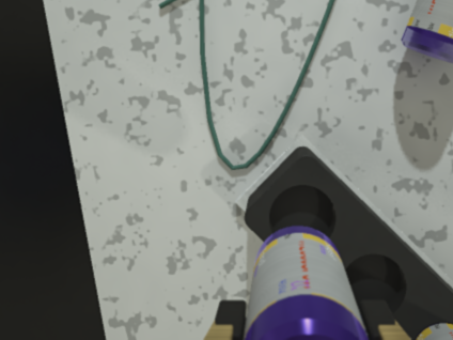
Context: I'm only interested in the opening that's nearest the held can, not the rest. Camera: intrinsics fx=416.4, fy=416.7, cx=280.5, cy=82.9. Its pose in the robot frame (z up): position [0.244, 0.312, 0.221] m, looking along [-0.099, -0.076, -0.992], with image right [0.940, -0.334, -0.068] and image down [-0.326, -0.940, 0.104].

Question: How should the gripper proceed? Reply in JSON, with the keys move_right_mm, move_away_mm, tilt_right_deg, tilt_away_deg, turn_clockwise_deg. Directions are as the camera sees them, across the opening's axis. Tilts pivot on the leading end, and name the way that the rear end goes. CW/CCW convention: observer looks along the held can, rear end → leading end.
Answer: {"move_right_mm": 5.2, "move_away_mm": 1.3, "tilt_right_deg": 1, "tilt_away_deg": 1, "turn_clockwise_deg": 0}

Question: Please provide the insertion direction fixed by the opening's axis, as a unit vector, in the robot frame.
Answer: [-0.11, -0.06, -0.99]

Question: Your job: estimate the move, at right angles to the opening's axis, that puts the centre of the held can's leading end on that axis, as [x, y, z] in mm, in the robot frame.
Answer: [4.9, -2.2, -0.4]

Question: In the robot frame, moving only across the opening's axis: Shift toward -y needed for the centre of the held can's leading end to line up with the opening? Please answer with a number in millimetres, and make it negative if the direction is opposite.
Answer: 2.2

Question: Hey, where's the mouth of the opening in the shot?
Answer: (302, 218)

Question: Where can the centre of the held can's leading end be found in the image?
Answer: (297, 267)

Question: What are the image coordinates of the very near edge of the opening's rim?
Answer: (296, 185)

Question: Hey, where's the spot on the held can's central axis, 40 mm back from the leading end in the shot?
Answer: (304, 336)

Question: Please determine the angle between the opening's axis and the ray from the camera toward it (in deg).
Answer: 19°

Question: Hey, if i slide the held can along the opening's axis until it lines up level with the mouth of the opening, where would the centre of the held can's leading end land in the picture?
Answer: (291, 217)

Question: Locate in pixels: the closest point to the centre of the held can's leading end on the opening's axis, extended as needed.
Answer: (313, 268)
